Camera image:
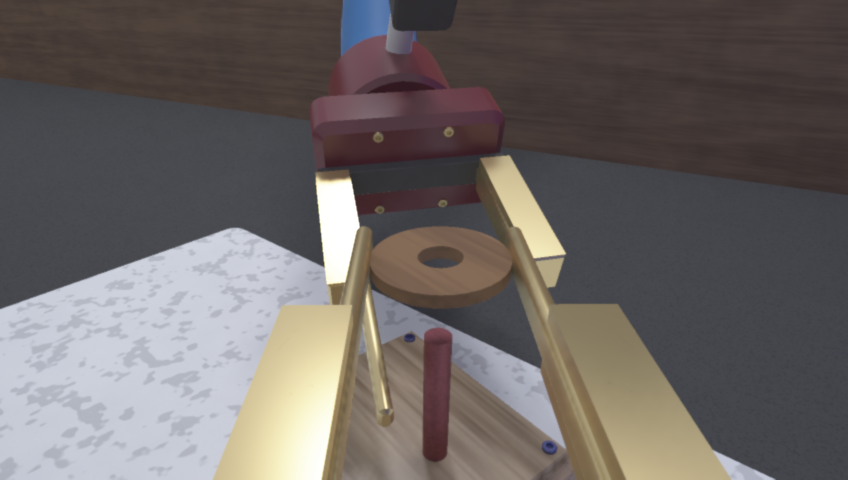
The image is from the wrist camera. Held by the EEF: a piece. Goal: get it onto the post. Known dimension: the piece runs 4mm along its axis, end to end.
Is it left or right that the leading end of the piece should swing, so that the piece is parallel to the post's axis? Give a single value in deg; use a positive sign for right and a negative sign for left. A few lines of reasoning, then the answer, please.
Leading end at (440, 269)
10 mm back along its center line: (440, 240)
If it were straight, that would be at (441, 239)
The difference has a component of 0.7 px left
At about 3.4 px/mm, that's 0.7 / 3.4 = 0.2 mm
Its upper end leans asin(0.2 / 10) = 1° that way, so its leading end points right
Answer: -1
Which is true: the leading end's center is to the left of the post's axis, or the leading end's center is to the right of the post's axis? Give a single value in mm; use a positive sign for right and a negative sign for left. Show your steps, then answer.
Leading end at (440, 269), post at (438, 336)
Gap along the axis ≈ 26.9 mm
Pushed straight on, it lands at (438, 341)
Its miss has a component of 0.3 px right
Scale that way ≈ 3.05 px/mm
Offset = 0.3 / 3.05 = 0.1 mm
Answer: 0.1
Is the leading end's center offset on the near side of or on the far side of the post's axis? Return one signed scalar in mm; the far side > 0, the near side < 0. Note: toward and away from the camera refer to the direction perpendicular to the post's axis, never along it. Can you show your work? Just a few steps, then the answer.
Leading end at (440, 269), post at (438, 336)
Gap along the axis ≈ 26.9 mm
Pushed straight on, it lands at (438, 341)
Its miss has a component of 5.9 px to the near side
Scale that way ≈ 1.84 px/mm
Offset = 5.9 / 1.84 = 3.2 mm
Answer: -3.2
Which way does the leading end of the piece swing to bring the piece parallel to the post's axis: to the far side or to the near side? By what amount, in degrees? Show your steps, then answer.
If it were straight, the piece would be seen about 61° from end-on
It's seen about 60° from end-on
Its upper end leans 61 - 60 = 1° to the near side, so its leading end points to the far side
Answer: Near side, 1°
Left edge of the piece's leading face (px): (370, 268)
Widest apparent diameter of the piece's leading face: 140 px
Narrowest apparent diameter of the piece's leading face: 71 px
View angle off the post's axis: 54°
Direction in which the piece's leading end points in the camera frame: [0.01, 0.89, 0.46]
